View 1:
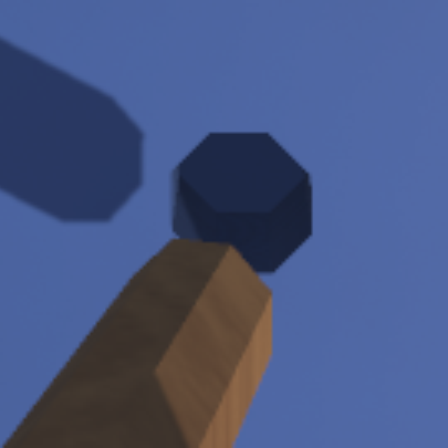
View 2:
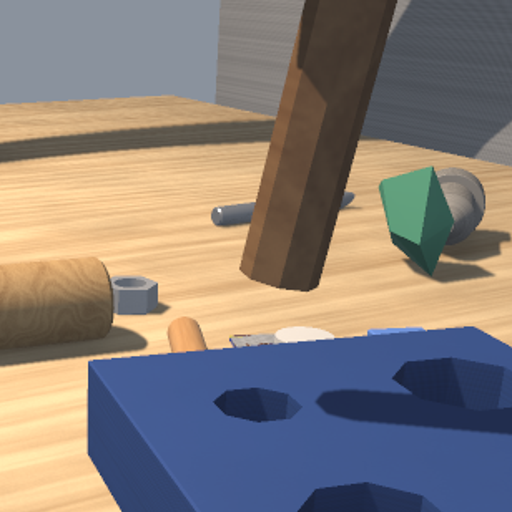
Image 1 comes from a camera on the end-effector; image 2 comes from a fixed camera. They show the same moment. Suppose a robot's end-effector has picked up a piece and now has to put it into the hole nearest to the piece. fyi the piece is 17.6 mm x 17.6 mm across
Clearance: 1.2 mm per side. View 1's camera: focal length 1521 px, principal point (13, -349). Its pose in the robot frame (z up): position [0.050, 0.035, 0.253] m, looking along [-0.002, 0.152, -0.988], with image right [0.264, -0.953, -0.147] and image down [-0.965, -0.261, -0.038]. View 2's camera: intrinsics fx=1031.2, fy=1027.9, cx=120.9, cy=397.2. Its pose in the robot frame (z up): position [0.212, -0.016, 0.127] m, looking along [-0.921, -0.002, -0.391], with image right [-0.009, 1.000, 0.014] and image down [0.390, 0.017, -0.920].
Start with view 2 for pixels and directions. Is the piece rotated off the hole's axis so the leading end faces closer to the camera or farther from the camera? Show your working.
If it were straight, the piece would be seen about 74° from end-on
It's seen about 77° from end-on
Its tail end leans 77 - 74 = 3° farther from the camera, so its leading end points closer to the camera
=> Closer

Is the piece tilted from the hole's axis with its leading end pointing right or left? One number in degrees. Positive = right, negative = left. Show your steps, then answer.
Leading end at (278, 278)
50 mm back along its center line: (335, 61)
If it were straight, that would be at (295, 57)
The difference has a component of 40.1 px right
At about 4.64 px/mm, that's 40.1 / 4.64 = 8.6 mm
Its tail end leans asin(8.6 / 50) = 10° that way, so its leading end points left
=> -10

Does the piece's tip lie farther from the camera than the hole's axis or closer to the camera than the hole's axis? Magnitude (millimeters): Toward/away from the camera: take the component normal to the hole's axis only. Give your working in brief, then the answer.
View 2: leading end at (278, 278), hole at (257, 404)
View 1: leading end at (201, 313), hole at (240, 202)
Let g be the gap along the axis, d the offset away from view 2's camera, and s the offset to the right in view 2
s ≈ 2.8 mm
In view 2 it looks 30.1 mm out along the axis: 0.92 g + 0.39 d = 30.1
In view 1 it looks 13.2 mm out along the axis: 0.3 g + 0.87 d - 0.38 s = 13.2
Solving: g = 30.2 mm, d = 6.0 mm
=> Farther, 6.0 mm
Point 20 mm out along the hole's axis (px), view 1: (241, 251)
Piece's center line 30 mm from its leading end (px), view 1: (145, 410)
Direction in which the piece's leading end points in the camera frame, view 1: [0.32, 0.07, 0.95]
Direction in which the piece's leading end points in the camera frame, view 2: [-0.19, 0.91, 0.37]
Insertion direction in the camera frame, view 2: [-0.01, 0.92, 0.39]
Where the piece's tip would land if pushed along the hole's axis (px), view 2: (269, 395)
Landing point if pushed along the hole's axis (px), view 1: (206, 231)
